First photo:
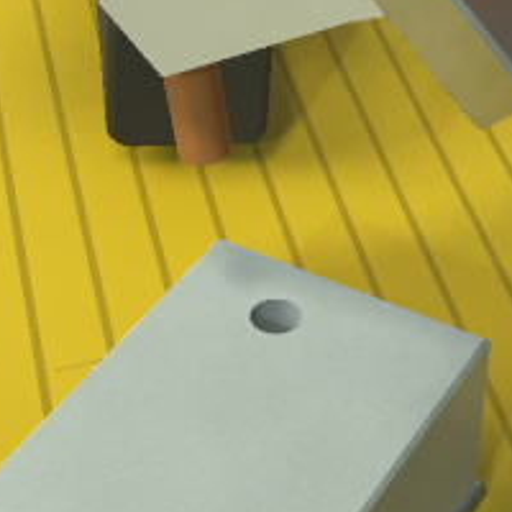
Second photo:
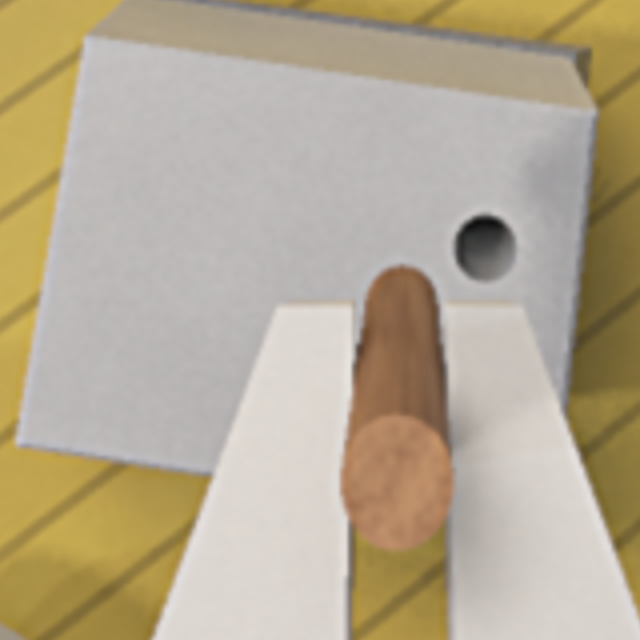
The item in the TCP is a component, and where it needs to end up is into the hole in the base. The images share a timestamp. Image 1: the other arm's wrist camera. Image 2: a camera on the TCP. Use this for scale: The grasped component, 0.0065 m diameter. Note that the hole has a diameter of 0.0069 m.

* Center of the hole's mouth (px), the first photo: [275, 316]
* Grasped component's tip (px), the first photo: [205, 150]
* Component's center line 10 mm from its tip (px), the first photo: [192, 79]
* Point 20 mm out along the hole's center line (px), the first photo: [278, 197]
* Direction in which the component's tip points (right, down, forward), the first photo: [0.10, 0.83, 0.55]
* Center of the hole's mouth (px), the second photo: [485, 248]
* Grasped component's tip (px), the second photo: [401, 307]
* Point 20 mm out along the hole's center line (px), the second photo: [498, 324]
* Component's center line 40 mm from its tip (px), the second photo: [397, 456]
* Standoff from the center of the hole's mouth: 32 mm
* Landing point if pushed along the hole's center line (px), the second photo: [401, 190]
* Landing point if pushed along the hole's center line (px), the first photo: [207, 348]

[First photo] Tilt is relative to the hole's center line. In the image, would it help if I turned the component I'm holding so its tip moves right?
No

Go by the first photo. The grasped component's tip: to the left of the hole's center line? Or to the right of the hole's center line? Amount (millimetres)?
Left, 9 mm

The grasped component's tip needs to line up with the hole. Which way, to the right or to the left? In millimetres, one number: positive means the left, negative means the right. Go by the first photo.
-9

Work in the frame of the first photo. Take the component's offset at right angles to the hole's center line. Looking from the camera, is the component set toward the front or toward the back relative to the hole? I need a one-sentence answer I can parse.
It is set toward the front.
